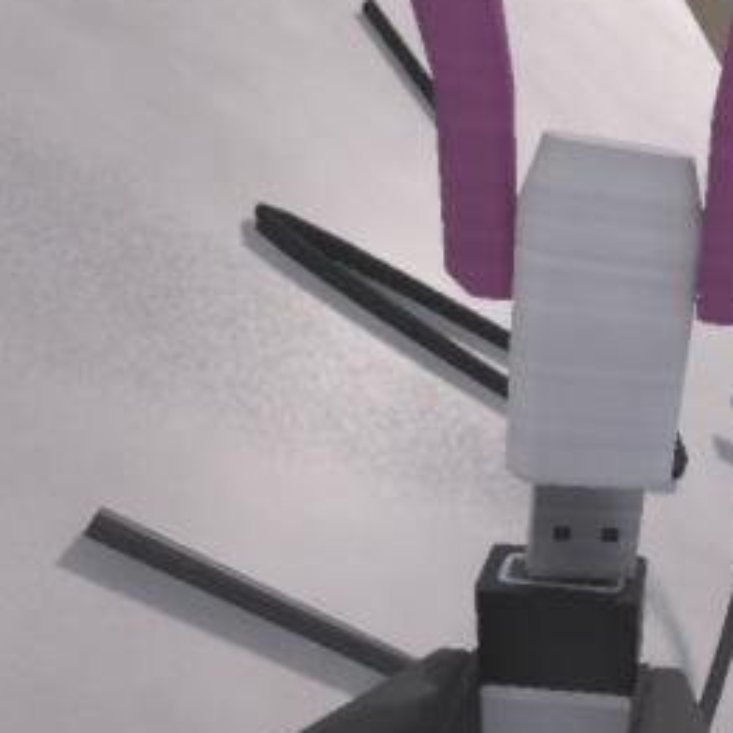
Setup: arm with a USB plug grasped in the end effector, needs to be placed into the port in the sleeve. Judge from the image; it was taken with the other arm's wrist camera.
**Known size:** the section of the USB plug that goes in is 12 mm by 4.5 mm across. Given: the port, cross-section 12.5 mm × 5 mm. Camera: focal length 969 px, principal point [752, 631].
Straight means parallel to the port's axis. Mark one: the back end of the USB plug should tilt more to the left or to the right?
left

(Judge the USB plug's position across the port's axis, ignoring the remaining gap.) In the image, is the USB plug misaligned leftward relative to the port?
No

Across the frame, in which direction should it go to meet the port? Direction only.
left

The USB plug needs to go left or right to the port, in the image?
Left

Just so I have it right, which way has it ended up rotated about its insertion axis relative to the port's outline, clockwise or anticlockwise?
Anticlockwise

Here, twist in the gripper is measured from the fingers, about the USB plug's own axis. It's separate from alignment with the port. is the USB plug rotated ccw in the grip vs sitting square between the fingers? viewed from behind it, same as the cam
yes

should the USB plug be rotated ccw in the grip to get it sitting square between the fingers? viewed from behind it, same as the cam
no

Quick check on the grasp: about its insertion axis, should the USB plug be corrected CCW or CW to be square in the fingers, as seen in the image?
CW
